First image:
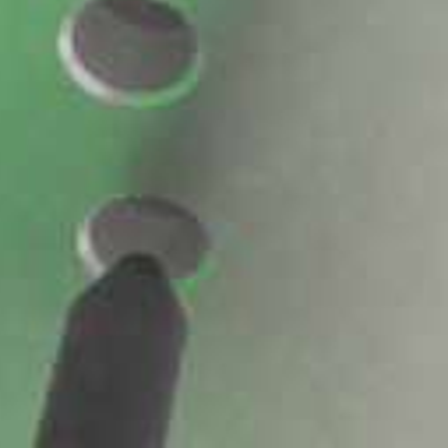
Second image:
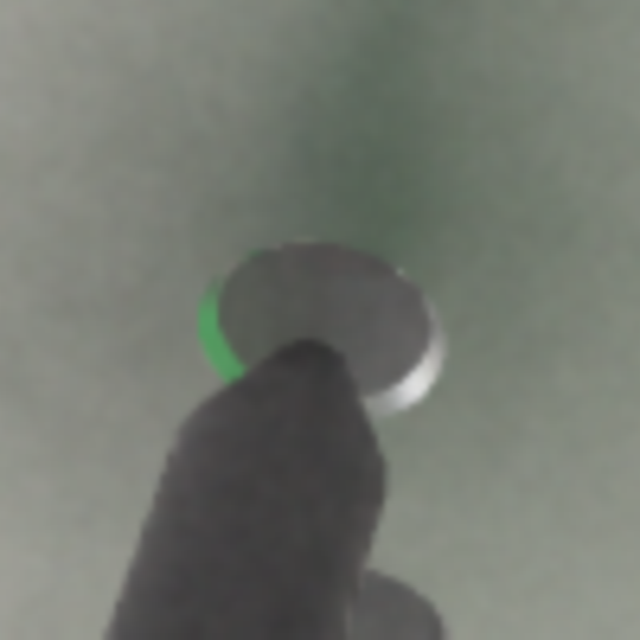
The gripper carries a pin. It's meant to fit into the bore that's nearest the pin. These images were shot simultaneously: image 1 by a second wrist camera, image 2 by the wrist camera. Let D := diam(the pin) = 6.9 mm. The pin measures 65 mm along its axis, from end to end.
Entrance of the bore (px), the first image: (146, 246)
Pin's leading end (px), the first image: (140, 269)
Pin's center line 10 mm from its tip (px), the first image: (108, 408)
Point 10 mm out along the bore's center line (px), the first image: (108, 379)
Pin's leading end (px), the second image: (310, 370)
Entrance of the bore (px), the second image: (321, 334)
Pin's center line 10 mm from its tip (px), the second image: (233, 613)
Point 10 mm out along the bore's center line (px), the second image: (257, 576)
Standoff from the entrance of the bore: 0.002 m
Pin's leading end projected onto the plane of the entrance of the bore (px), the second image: (321, 331)
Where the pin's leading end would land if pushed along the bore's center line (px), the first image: (146, 248)
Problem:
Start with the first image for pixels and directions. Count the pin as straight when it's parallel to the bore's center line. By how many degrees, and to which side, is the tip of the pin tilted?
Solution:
2.3° to the left
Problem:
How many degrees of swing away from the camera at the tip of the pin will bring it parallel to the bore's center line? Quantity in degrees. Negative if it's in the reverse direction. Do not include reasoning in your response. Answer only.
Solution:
0.6
